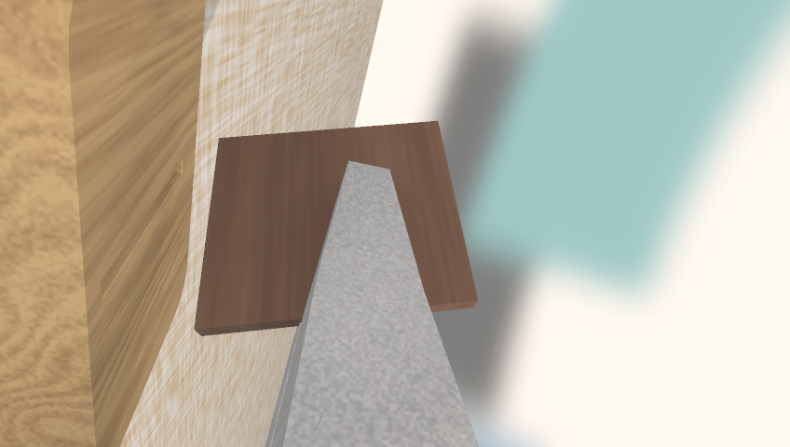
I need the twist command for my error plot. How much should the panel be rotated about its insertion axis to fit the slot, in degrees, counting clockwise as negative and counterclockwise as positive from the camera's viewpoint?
-25°
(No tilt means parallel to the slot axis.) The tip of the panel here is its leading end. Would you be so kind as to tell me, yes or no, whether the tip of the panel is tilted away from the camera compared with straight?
Yes
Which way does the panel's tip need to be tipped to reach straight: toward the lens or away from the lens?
Toward the lens, by 11°.
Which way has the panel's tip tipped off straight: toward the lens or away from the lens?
Away from the lens, by 11°.
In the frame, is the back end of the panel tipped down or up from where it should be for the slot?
up
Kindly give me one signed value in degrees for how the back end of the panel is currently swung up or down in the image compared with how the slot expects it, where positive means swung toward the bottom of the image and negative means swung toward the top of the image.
-15°
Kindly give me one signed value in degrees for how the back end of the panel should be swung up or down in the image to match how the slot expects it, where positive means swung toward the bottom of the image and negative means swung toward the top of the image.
+15°
